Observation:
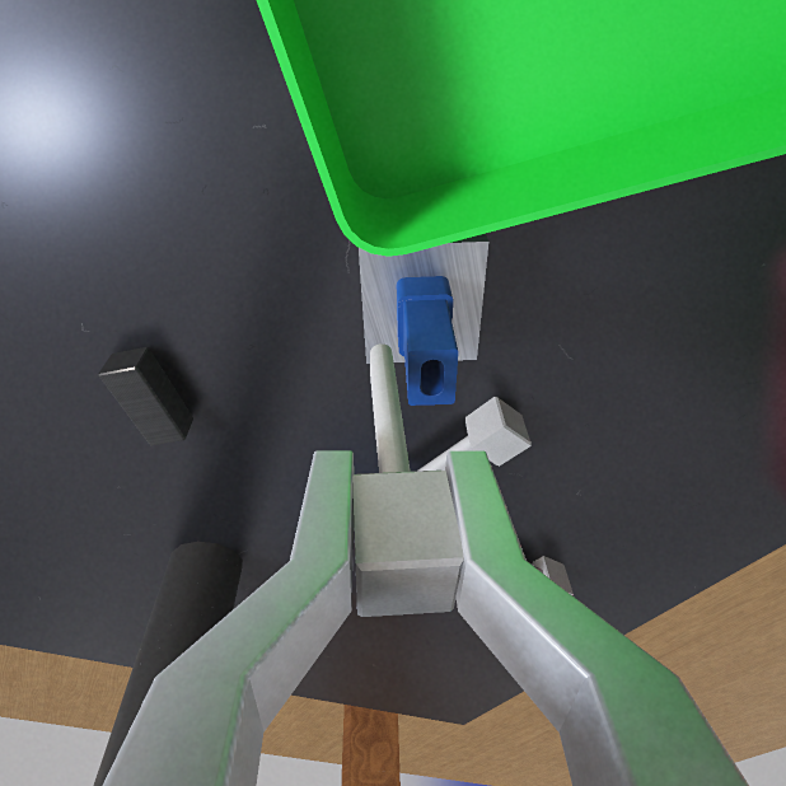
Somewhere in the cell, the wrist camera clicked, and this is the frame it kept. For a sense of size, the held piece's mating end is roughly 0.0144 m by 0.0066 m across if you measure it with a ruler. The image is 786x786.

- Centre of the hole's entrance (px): [432, 378]
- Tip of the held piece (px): [380, 361]
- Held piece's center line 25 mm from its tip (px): [388, 422]
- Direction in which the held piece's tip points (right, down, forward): [-0.06, -0.60, 0.79]
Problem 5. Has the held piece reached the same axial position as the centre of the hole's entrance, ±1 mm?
Yes
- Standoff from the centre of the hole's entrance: 0.3 mm
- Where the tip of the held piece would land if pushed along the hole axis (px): [380, 361]
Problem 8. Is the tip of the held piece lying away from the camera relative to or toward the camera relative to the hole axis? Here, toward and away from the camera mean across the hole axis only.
Toward
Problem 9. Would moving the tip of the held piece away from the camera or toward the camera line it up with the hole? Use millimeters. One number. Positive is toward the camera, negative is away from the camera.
-8.8
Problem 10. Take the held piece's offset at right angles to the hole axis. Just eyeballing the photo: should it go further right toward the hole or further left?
It should go further right.
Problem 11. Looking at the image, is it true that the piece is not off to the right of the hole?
Yes
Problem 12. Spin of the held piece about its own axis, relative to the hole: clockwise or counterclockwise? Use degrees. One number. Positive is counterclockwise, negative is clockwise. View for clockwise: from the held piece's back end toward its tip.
-3
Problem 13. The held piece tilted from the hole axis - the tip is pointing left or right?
Left
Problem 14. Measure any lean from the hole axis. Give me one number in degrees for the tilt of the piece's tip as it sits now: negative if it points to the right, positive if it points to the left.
+4°
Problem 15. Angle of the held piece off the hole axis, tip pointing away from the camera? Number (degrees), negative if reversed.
-1
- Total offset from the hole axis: 17.7 mm
